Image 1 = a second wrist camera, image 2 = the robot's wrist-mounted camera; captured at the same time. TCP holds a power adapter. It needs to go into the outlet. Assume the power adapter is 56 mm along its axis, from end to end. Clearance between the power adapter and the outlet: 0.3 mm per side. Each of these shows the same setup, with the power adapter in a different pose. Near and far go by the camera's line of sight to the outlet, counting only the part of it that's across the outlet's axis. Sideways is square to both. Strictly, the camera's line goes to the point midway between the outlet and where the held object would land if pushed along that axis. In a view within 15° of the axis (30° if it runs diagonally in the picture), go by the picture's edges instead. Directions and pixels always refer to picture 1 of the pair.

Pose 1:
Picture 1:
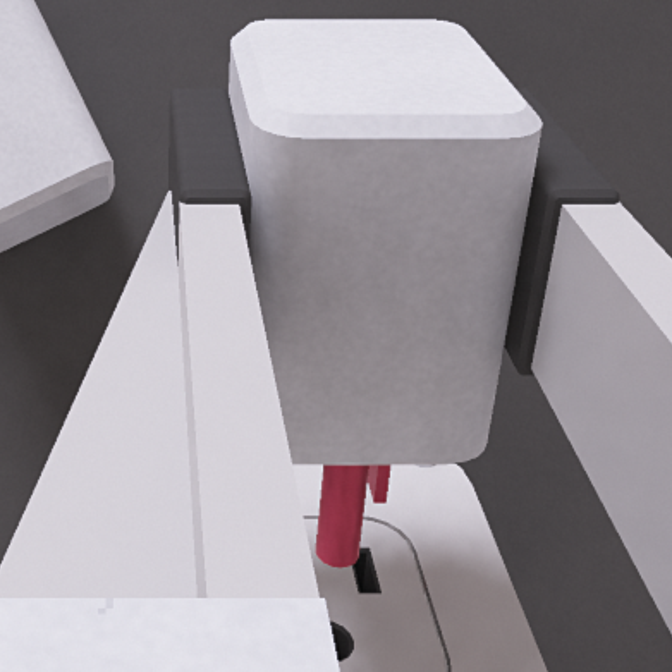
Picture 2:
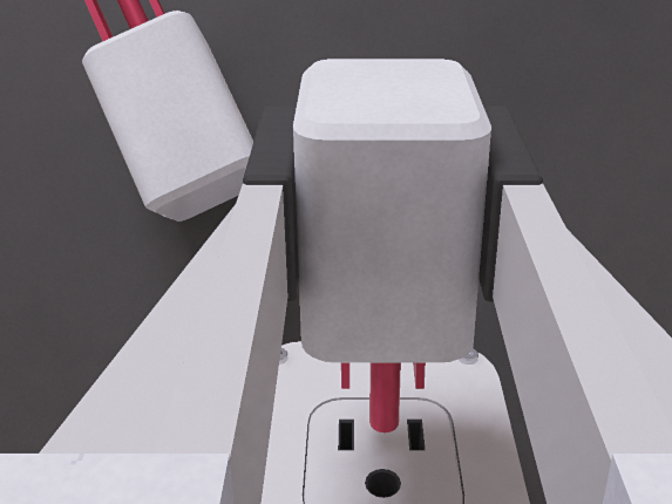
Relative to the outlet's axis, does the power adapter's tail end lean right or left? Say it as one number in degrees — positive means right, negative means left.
0
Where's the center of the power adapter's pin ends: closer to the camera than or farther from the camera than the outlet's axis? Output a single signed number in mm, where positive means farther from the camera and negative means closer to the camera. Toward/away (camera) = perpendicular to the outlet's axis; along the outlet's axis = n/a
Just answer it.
0.0
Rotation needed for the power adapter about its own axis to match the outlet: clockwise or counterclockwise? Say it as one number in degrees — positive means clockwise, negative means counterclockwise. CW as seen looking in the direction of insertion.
0
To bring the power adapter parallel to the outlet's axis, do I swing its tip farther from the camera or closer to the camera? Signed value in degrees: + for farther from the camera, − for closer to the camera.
0

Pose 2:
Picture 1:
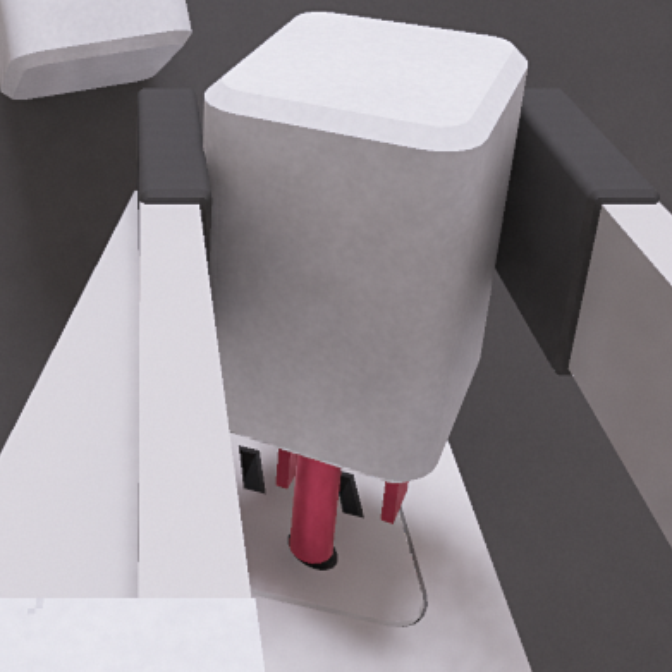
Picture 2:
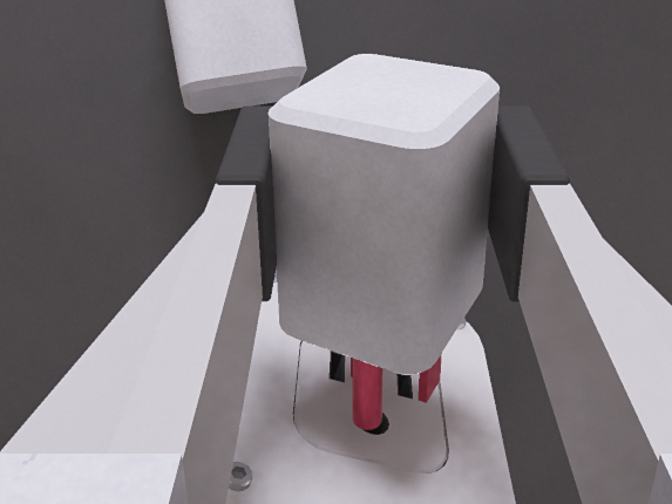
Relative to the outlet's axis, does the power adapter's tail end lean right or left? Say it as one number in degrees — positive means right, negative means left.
-17
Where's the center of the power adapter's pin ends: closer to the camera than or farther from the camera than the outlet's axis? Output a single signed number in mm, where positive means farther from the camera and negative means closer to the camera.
-2.6
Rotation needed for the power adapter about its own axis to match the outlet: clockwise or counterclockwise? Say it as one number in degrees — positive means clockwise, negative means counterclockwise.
-27

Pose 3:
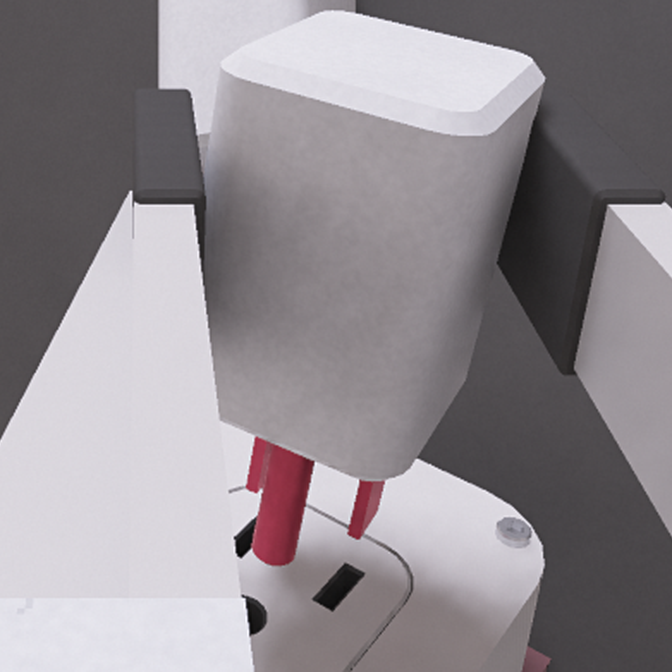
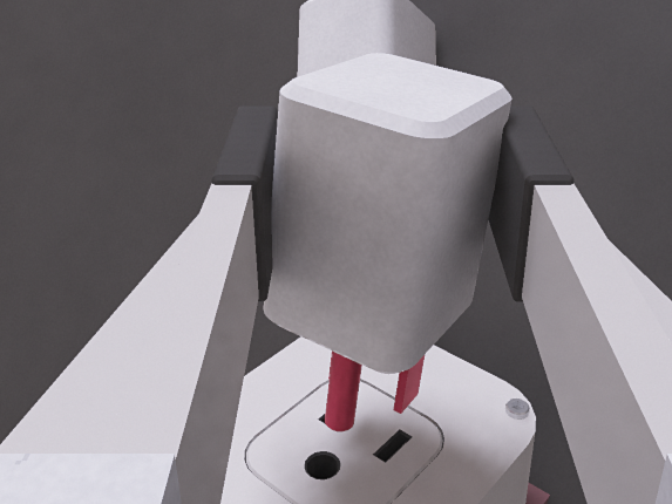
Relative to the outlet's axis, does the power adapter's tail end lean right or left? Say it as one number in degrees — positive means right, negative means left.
6
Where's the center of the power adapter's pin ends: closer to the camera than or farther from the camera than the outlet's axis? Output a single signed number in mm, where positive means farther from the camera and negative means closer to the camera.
-0.5
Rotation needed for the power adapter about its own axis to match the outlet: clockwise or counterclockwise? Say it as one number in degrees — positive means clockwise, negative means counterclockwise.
9
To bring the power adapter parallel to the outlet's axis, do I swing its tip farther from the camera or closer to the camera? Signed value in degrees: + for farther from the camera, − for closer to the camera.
4
